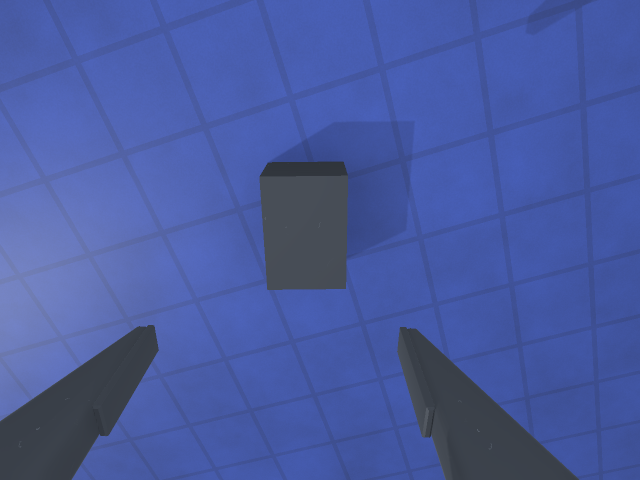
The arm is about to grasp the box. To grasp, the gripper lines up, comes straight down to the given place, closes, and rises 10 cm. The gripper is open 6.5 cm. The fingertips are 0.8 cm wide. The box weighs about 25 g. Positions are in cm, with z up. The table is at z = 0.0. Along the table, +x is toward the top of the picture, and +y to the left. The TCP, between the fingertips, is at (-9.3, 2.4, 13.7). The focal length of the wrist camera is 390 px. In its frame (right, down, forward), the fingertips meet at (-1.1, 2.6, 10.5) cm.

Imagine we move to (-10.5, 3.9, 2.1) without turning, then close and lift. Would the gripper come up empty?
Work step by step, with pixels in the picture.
Open fingertips: (211, 228) and (328, 229)
Their height above the table: 2.1 cm
Way in: a finger hits the box at (332, 245).
Answer: Yes
